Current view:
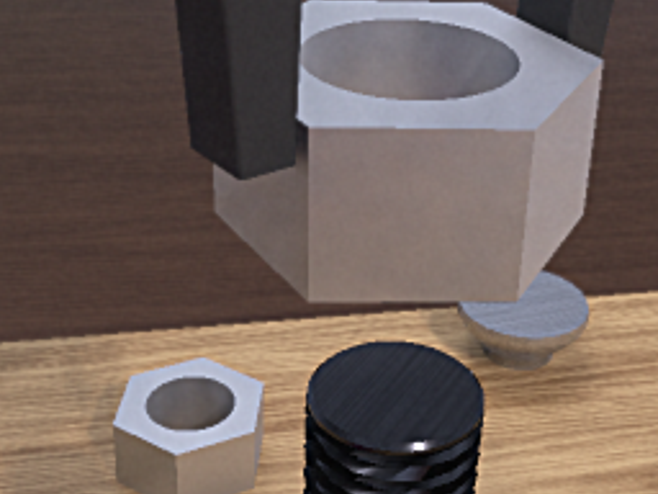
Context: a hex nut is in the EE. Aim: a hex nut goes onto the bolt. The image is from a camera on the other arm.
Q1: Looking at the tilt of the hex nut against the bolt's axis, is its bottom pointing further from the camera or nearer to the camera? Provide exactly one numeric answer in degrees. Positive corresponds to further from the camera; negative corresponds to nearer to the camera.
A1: 1

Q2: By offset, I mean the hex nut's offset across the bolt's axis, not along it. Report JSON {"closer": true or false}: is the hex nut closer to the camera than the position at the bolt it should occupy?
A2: {"closer": false}

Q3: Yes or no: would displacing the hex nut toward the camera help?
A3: Yes

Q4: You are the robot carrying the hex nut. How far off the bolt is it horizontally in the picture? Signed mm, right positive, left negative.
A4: -0.9 mm

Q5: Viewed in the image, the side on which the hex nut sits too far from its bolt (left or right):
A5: Left

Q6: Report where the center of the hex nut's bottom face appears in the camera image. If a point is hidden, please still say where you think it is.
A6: (401, 215)

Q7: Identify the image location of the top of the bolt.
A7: (396, 388)

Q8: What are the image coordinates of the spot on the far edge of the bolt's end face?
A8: (399, 341)

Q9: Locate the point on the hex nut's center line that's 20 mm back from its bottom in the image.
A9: (409, 59)

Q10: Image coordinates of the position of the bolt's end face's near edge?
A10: (392, 443)

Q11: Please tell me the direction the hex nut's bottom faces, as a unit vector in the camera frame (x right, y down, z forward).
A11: [-0.05, 0.88, 0.46]

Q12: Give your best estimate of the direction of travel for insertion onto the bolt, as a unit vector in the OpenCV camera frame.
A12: [-0.07, 0.89, 0.45]

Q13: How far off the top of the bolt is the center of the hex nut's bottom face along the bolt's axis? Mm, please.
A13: 24.8 mm

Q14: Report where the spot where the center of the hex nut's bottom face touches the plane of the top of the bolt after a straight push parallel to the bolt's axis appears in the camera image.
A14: (389, 383)

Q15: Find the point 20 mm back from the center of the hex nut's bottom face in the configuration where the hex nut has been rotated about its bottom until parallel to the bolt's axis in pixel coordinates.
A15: (413, 59)
